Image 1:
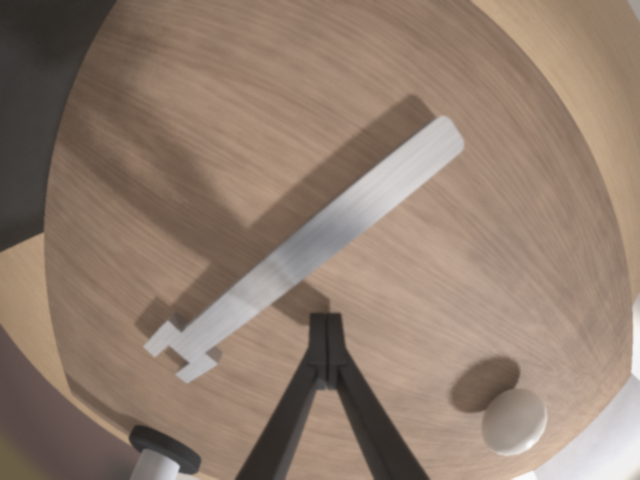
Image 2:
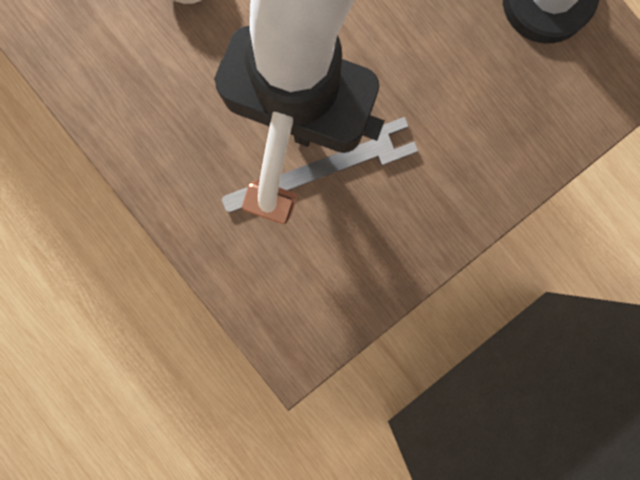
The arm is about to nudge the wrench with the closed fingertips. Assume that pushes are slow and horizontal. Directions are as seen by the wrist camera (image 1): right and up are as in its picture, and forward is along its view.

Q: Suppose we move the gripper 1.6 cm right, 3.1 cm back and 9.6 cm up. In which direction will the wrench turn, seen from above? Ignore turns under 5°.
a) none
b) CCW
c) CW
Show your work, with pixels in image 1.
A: The push goes from (325, 326) to (369, 94).
In image 1, it goes mostly up.
The center of mass is at (256, 288).
The push's line passes right of the center of mass.
Pushing up, right of the center of mass, turns it counterclockwise.
Answer: b
